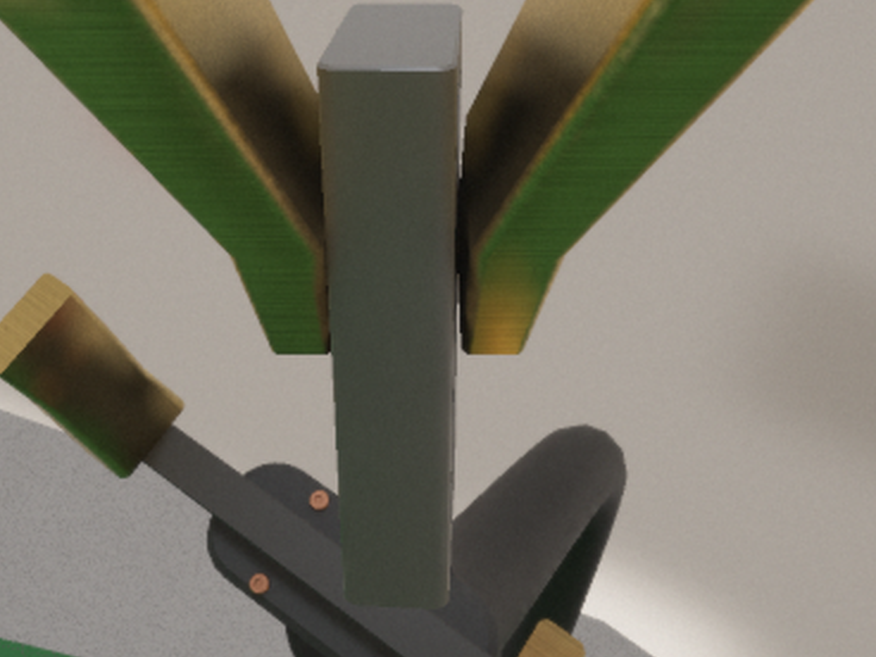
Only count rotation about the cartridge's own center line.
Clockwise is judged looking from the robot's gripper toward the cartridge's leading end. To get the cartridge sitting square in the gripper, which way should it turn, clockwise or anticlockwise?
Anticlockwise
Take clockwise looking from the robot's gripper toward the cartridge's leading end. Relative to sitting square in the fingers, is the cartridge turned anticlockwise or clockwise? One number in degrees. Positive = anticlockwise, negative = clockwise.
-5
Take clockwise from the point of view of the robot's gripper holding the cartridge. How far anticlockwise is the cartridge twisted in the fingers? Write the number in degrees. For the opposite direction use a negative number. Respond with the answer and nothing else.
-5
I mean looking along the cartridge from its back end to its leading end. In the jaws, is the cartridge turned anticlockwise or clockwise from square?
Clockwise
